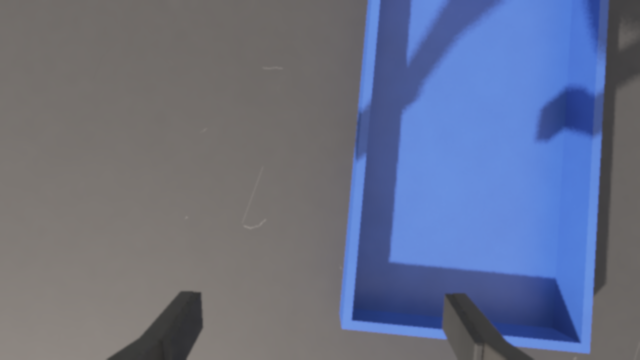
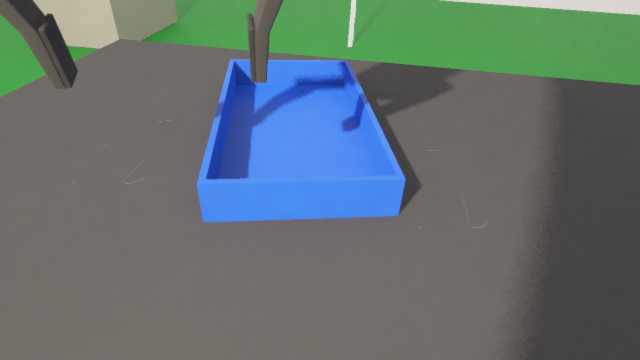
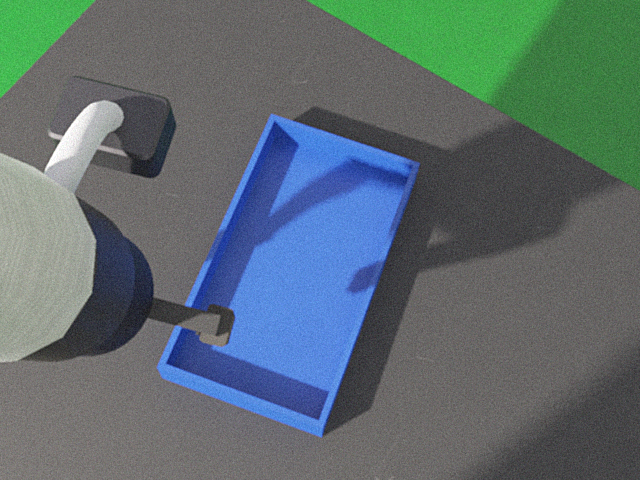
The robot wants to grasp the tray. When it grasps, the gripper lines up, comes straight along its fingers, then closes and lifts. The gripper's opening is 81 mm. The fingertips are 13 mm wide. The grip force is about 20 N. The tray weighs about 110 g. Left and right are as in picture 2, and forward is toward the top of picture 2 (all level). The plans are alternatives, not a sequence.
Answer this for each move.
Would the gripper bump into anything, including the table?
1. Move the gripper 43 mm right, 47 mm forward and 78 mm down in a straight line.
Yes.
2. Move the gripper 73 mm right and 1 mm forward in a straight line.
No.
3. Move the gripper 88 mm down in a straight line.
Yes.
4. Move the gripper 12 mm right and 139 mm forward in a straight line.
No.
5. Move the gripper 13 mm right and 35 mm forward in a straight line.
No.
